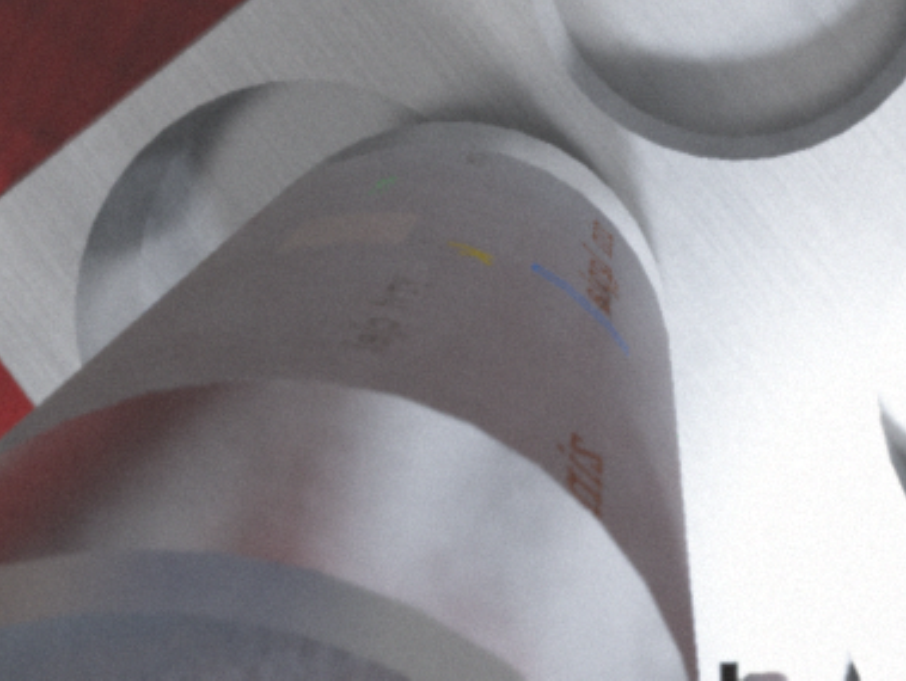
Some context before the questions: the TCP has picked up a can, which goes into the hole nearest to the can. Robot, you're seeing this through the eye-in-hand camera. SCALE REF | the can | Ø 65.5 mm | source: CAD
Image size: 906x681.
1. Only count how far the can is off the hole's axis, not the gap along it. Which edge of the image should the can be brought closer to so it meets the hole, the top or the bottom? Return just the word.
top

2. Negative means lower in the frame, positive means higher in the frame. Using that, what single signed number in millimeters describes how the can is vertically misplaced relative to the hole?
-4.2 mm

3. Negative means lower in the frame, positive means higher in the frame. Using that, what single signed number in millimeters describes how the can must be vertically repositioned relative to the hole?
+4.2 mm

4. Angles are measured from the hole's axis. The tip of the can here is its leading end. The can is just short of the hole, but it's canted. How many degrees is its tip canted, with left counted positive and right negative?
+5°

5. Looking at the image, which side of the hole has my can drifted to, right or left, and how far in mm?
Right, 24.0 mm
